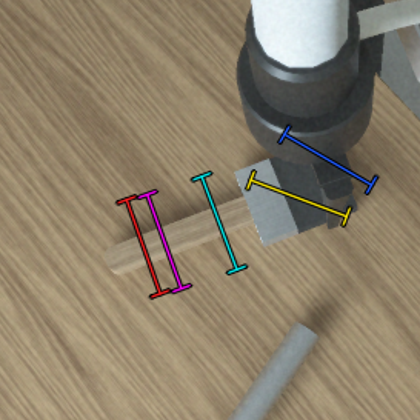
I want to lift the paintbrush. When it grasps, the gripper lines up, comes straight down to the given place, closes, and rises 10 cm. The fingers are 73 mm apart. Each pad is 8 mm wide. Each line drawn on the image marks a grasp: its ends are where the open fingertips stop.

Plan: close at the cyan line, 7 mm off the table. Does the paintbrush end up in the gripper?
Yes
